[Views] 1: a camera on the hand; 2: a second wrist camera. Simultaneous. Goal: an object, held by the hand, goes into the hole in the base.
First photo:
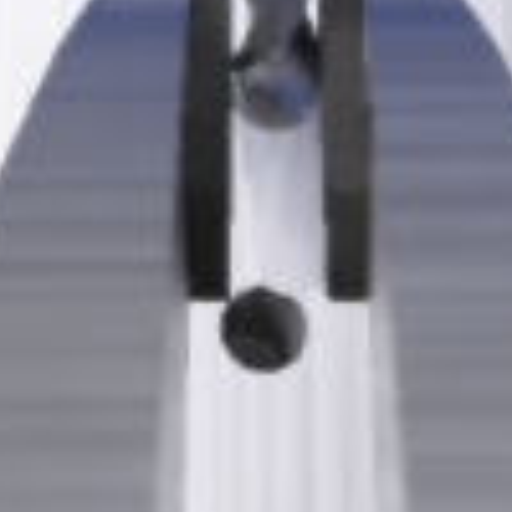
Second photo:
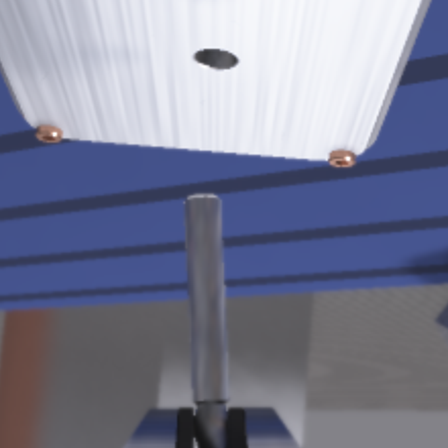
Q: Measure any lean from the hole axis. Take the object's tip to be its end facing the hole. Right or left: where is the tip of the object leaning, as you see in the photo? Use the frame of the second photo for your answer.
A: left
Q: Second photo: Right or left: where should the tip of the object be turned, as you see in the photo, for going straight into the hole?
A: right
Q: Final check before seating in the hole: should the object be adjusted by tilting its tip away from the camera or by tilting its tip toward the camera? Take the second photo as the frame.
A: It should be adjusted by tilting its tip 5° away from the camera.
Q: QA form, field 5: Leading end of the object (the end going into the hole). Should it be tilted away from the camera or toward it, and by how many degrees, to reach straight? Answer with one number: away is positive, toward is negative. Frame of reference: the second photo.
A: 5°
